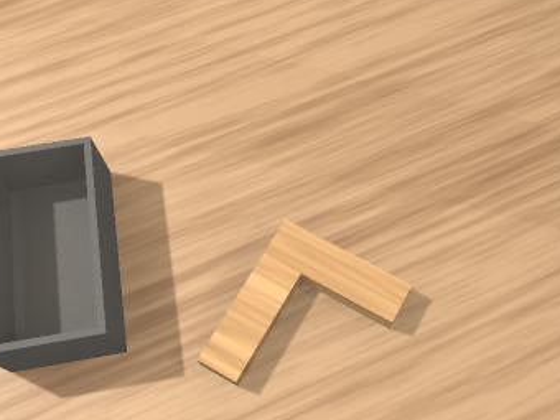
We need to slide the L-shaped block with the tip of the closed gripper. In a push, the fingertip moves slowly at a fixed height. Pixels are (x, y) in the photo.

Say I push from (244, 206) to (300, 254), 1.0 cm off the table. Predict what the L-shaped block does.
It slides, and turns clockwise by about 15° (seen from above).
